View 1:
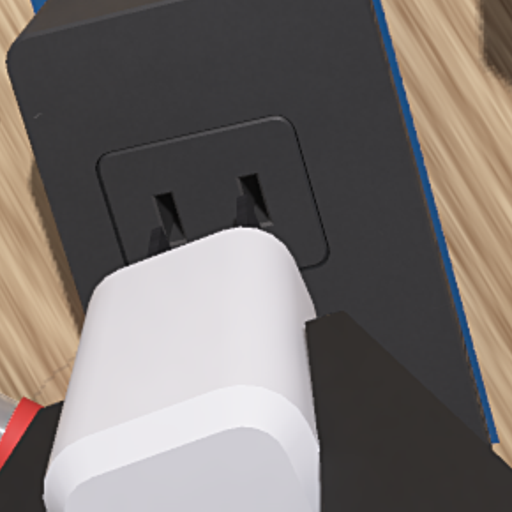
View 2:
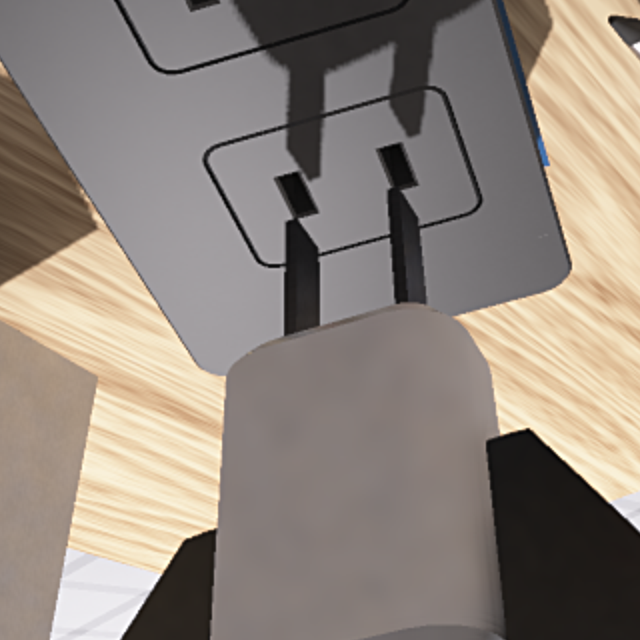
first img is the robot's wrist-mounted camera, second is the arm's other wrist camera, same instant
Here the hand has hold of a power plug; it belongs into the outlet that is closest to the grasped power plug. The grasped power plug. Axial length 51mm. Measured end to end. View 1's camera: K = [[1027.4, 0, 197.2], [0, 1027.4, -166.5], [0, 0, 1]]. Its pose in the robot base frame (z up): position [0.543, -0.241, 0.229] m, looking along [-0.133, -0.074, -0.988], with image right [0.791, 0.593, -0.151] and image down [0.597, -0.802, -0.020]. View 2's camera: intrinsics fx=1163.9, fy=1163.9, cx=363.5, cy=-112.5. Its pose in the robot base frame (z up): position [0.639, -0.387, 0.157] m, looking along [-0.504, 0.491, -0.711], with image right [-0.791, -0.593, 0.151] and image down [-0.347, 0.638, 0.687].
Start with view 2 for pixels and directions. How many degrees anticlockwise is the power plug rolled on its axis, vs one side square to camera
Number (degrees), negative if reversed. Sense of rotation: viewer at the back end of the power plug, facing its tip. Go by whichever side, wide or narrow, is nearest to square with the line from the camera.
+22

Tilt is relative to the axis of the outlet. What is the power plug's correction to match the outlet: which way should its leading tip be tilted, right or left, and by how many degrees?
Left, 4 degrees

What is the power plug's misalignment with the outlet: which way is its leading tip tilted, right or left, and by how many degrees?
Right, 4 degrees

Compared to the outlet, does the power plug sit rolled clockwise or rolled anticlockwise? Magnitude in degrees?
anticlockwise, 7 degrees
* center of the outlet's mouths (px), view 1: [211, 210]
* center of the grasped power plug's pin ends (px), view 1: [207, 230]
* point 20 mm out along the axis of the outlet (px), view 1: [197, 292]
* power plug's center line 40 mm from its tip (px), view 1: [194, 435]
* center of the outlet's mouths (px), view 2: [347, 181]
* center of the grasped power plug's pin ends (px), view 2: [352, 217]
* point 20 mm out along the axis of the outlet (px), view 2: [364, 325]
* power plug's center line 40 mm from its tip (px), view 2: [367, 582]
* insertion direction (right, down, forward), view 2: [-0.10, -0.56, 0.82]
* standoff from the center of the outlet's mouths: 5 mm
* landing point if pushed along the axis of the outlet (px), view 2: [347, 181]
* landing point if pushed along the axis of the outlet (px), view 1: [211, 210]
